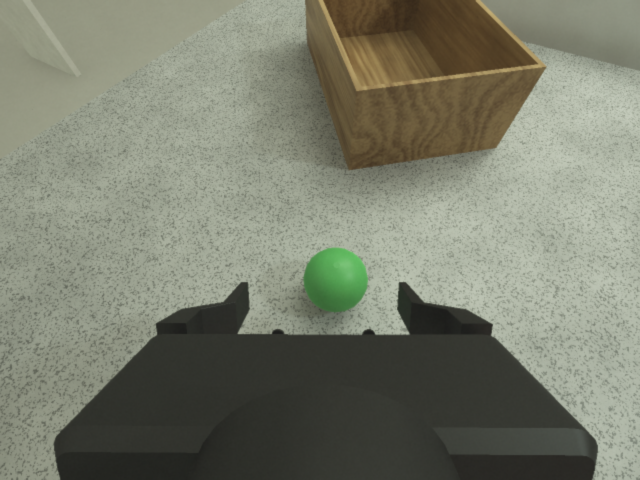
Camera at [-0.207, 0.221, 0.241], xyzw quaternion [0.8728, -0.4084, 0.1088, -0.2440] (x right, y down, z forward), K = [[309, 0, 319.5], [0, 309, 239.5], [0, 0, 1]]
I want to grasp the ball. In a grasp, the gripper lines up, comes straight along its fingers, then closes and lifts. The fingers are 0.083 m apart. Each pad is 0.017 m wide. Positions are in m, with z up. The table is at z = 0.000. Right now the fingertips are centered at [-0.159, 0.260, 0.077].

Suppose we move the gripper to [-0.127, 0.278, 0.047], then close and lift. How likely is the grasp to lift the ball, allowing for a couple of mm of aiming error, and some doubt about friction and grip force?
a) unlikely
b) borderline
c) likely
a

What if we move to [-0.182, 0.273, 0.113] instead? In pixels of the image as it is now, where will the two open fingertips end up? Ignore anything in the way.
[174, 286] and [362, 287]

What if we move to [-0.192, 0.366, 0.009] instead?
[147, 276] and [248, 276]

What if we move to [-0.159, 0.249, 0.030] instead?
[274, 330] and [397, 331]

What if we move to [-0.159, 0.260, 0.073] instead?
[250, 298] and [396, 298]
